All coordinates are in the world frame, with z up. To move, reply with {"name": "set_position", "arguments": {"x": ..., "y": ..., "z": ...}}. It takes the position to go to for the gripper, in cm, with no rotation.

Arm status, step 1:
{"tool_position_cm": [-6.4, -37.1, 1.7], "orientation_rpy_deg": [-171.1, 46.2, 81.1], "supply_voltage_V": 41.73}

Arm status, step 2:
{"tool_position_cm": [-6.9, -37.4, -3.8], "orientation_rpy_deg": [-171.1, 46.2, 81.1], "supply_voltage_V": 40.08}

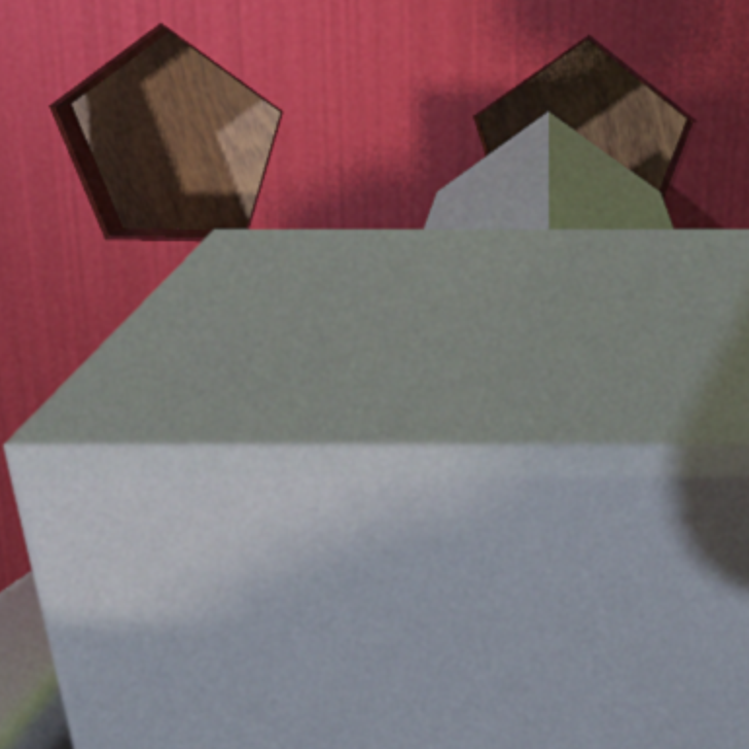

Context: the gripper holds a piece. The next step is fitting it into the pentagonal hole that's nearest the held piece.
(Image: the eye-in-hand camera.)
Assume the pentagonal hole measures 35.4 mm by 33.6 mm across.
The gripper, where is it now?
[-6.9, -37.4, -3.8]
